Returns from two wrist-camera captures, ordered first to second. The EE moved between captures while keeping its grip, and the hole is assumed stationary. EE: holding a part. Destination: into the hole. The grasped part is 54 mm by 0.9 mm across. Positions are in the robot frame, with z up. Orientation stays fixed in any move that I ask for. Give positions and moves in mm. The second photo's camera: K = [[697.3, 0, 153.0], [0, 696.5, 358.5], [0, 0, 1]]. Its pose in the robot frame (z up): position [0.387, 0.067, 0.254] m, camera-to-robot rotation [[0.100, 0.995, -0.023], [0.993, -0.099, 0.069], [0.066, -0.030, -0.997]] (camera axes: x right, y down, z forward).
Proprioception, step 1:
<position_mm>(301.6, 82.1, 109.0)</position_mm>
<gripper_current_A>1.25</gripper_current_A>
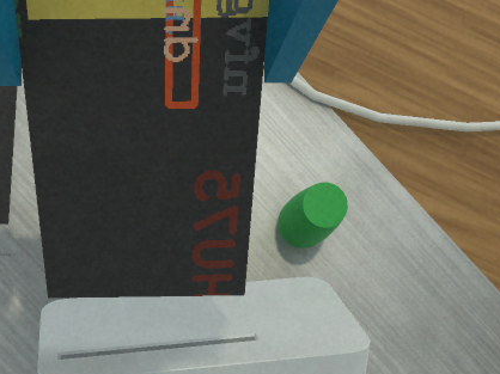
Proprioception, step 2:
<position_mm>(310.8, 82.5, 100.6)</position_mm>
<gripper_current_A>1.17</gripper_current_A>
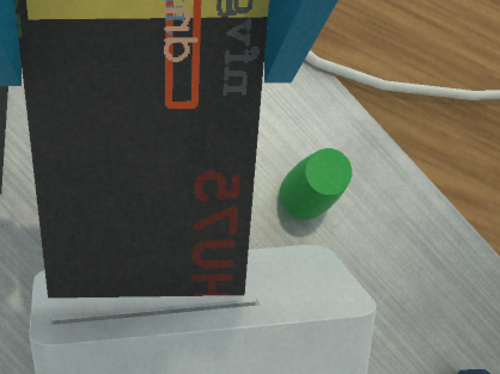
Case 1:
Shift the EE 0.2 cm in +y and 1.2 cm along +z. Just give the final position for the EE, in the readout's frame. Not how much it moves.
(310.8, 84.5, 112.6)

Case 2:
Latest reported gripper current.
1.17 A

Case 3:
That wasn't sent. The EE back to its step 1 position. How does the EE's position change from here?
(-9.2, -0.4, 8.4)
